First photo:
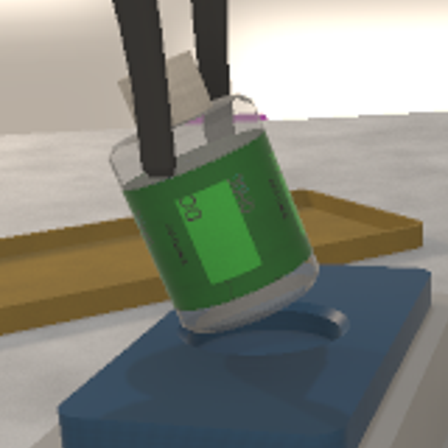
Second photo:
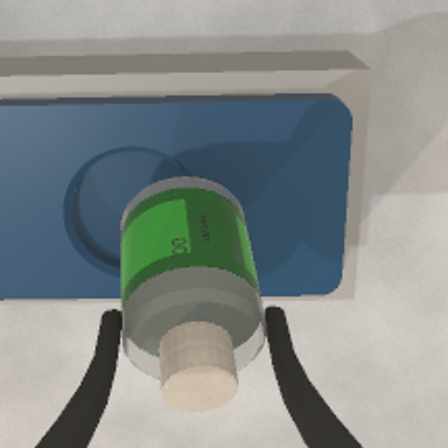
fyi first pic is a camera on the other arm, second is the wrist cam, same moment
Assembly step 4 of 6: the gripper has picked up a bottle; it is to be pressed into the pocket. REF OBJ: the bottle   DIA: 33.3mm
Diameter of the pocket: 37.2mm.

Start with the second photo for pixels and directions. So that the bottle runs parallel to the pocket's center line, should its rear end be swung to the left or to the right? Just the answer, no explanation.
Left
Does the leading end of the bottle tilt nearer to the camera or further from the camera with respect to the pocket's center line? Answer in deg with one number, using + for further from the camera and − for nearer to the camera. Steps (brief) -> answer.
Leading end at (182, 220)
50 mm back along its center line: (198, 370)
If it were straight, that would be at (179, 311)
The difference has a component of 63.1 px further from the camera
At about 4.06 px/mm, that's 63.1 / 4.06 = 15.5 mm
Its rear end leans asin(15.5 / 50) = 18° that way, so its leading end points nearer to the camera
Final answer: -18
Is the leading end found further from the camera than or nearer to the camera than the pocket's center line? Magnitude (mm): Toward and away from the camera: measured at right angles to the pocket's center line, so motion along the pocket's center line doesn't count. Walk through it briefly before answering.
The second photo: leading end at (182, 220), pocket at (134, 215)
The first photo: leading end at (253, 303), pocket at (263, 325)
Let g be the gap along the axis, d the offset away from the second photo's camera, and s the offset to the right in the second photo
s ≈ 13.4 mm
In the second photo it looks -1.1 mm out along the axis: 0.38 g + 0.92 d - 0.08 s = -1.1
In the first photo it looks 5.2 mm out along the axis: 0.95 g + 0.13 d - 0.28 s = 5.2
Solving: g = 10.0 mm, d = -4.2 mm
Final answer: 4.2 mm nearer
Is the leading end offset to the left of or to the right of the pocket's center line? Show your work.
Leading end at (182, 220), pocket at (134, 215)
Gap along the axis ≈ 10.0 mm
Pushed straight in, it lands at (182, 207)
Its miss has a component of 46.7 px to the right
Scale that way ≈ 3.5 px/mm
Offset = 46.7 / 3.5 = 13.3 mm
Final answer: Right
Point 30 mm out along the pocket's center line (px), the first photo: (257, 201)
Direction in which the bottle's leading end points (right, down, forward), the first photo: [0.36, 0.87, 0.33]
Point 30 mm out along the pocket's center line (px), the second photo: (126, 260)
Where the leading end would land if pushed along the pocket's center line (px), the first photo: (256, 345)
